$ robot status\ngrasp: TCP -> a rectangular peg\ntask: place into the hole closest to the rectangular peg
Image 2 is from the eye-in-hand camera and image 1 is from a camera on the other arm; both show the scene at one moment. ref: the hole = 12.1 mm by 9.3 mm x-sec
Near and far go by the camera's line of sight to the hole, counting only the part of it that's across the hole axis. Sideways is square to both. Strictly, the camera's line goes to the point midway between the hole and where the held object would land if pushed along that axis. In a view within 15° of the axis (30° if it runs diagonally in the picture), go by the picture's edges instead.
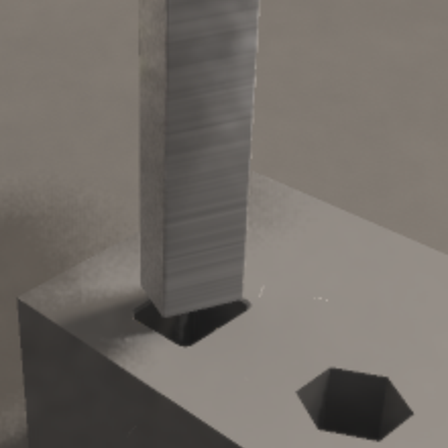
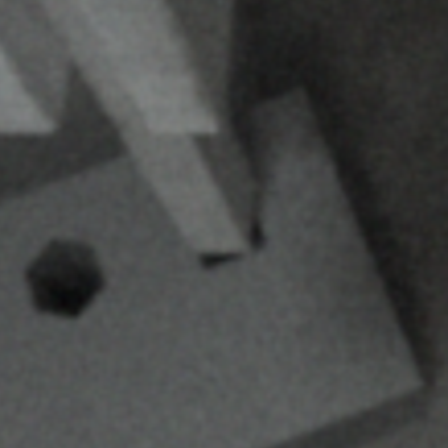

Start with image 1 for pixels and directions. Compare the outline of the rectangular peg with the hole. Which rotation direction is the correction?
Counterclockwise
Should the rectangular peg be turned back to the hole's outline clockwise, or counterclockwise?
counterclockwise
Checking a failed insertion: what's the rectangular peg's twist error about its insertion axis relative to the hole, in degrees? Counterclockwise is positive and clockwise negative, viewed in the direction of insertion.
-23°
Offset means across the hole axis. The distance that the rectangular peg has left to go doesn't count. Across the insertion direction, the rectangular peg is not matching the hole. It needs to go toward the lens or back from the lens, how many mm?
Toward the lens, 0.9 mm.
